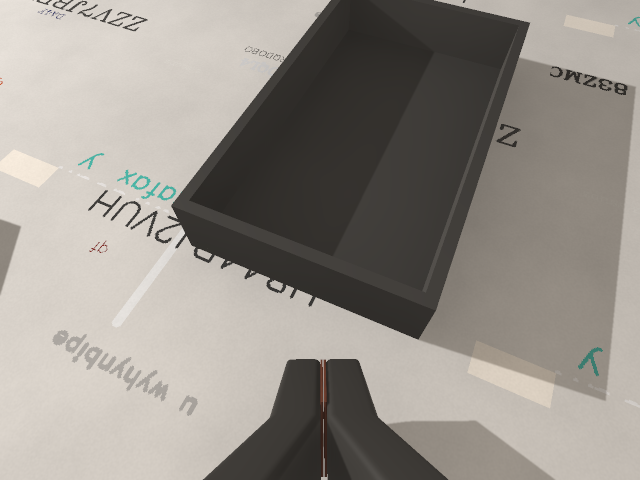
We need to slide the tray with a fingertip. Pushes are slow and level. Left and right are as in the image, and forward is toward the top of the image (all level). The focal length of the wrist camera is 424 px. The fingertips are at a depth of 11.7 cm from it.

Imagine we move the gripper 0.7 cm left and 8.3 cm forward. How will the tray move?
It slides, and turns clockwise by about 15° (seen from above).
